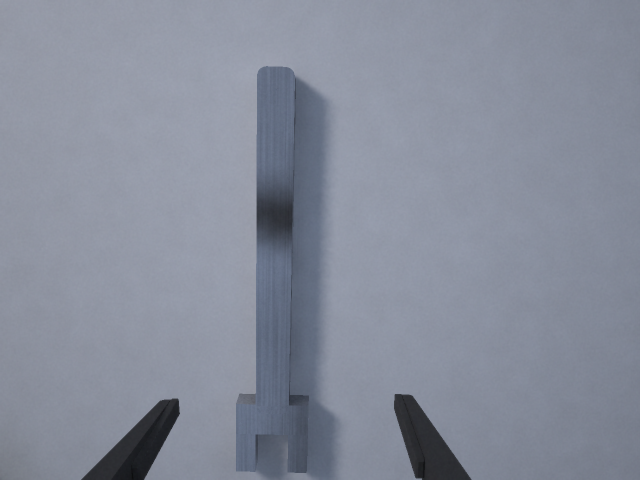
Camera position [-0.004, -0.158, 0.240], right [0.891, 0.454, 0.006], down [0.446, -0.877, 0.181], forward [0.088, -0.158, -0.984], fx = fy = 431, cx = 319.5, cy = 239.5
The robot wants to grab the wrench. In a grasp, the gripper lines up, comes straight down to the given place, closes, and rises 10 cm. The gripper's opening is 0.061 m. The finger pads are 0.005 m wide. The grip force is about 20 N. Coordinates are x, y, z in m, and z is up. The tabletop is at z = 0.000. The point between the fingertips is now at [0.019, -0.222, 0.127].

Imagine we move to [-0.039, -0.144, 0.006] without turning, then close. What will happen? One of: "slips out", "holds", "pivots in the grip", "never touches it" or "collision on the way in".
pivots in the grip

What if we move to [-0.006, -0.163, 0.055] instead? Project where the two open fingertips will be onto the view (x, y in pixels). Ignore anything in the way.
[235, 171] and [379, 168]

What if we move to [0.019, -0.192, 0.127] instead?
[224, 314] and [447, 310]

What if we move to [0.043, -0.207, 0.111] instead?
[283, 368] and [474, 364]

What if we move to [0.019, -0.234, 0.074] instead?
[209, 356] and [358, 353]

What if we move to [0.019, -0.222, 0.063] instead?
[226, 322] and [367, 319]

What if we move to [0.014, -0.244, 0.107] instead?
[159, 418] and [339, 414]

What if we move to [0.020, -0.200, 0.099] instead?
[235, 308] and [414, 305]
